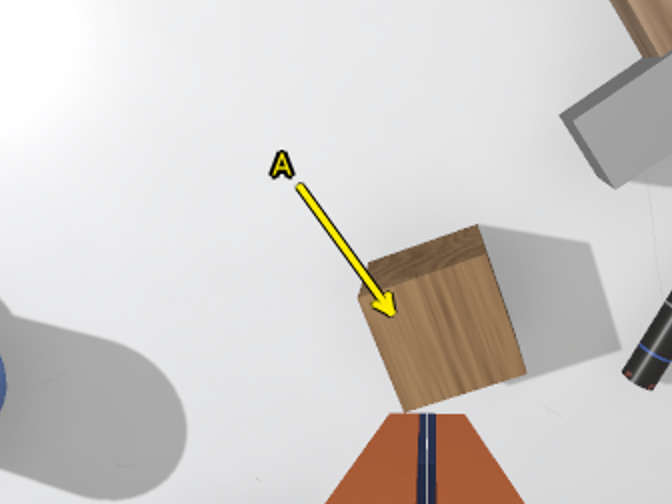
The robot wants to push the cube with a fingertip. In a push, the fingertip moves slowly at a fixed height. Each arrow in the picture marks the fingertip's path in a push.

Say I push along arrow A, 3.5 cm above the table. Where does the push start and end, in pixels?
From (300, 186) to (391, 312)

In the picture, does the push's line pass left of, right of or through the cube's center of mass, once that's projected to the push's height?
Left of it

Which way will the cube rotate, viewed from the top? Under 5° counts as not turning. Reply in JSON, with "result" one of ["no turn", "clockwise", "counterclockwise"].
{"result": "counterclockwise"}
